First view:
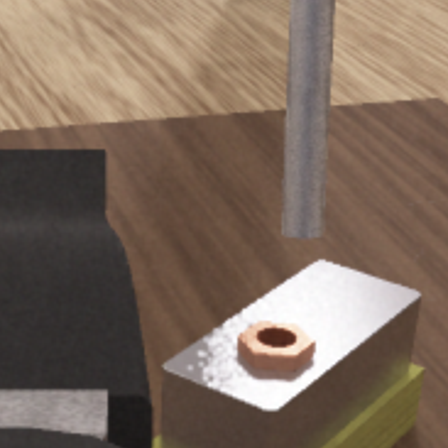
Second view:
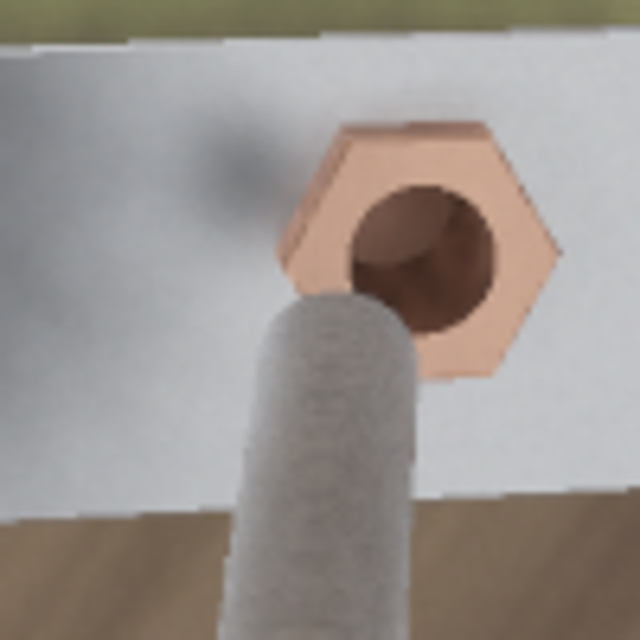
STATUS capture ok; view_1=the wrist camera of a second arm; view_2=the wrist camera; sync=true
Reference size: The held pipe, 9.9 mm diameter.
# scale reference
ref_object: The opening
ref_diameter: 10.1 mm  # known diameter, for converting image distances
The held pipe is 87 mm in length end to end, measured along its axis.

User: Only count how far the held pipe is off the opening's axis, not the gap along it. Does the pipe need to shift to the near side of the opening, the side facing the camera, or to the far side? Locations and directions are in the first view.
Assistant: near
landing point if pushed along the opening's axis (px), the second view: (296, 275)
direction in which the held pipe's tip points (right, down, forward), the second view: [0.00, -0.56, 0.83]
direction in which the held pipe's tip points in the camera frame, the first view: [0.01, 0.94, 0.35]
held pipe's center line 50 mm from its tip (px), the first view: (312, 10)
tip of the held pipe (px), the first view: (302, 233)

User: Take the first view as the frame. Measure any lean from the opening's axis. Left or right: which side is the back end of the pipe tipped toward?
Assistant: Left

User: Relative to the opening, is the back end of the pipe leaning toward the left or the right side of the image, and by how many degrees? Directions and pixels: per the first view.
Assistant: Toward the left side, 3 degrees
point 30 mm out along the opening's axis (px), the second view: (492, 375)
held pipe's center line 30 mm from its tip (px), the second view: (316, 592)
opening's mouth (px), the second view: (422, 260)

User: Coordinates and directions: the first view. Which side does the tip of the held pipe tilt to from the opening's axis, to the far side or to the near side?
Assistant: near side
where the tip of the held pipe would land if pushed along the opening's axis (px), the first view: (292, 323)
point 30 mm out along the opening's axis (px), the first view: (287, 222)
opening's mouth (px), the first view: (276, 337)
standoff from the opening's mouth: 24 mm
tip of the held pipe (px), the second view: (338, 367)
